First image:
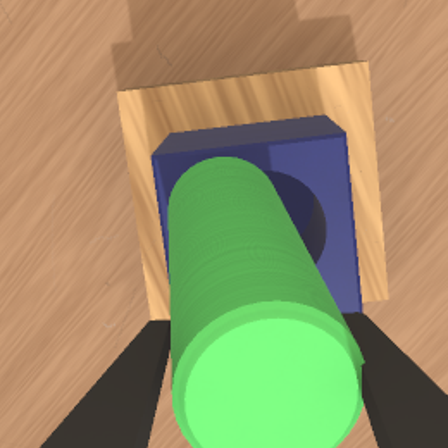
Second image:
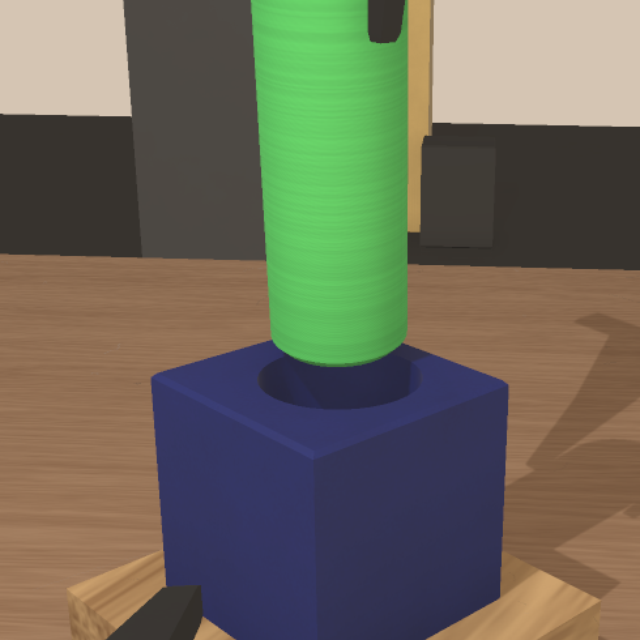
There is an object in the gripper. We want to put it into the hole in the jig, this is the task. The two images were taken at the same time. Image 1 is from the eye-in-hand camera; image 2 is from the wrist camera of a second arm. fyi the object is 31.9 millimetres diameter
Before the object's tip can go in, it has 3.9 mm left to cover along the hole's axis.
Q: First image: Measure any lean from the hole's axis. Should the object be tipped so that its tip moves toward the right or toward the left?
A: Its tip should move toward the right.
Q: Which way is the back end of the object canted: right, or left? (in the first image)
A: It's canted right.
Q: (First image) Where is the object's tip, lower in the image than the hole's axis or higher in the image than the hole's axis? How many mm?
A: Higher, 8 mm
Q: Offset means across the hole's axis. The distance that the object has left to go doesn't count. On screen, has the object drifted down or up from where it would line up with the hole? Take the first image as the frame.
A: Up
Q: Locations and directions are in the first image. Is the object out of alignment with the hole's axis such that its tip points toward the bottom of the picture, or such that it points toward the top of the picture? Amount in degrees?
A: Up, 5°
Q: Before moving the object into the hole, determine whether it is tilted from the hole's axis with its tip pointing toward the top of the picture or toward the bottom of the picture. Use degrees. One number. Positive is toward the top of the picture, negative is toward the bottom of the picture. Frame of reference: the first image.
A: 5
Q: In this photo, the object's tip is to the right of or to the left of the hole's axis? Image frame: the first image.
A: Left
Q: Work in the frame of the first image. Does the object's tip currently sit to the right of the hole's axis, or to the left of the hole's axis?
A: Left
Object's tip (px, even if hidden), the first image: (223, 208)
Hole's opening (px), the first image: (264, 231)
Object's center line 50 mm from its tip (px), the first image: (240, 276)
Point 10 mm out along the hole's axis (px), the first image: (265, 240)
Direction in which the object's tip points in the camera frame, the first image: [-0.10, -0.27, 0.96]
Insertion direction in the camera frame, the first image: [0.01, -0.19, 0.98]
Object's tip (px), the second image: (339, 338)
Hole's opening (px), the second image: (340, 376)
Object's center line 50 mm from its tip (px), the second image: (333, 131)
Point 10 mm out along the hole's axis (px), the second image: (339, 334)
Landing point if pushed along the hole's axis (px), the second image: (339, 353)
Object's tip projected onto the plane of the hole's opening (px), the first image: (223, 205)
